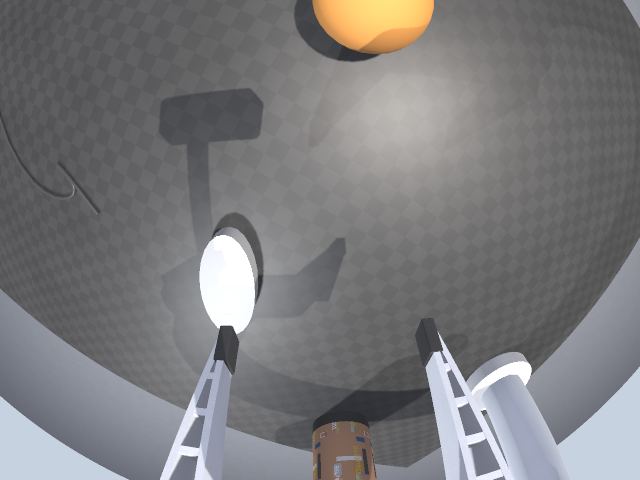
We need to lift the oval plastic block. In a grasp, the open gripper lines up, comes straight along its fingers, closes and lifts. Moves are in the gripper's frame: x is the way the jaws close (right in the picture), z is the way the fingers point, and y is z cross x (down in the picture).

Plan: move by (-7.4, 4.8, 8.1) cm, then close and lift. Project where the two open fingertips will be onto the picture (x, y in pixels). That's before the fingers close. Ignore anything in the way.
(178, 278) and (278, 277)

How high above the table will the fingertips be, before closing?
1.0 cm

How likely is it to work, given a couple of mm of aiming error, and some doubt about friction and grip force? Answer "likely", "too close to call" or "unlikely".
likely
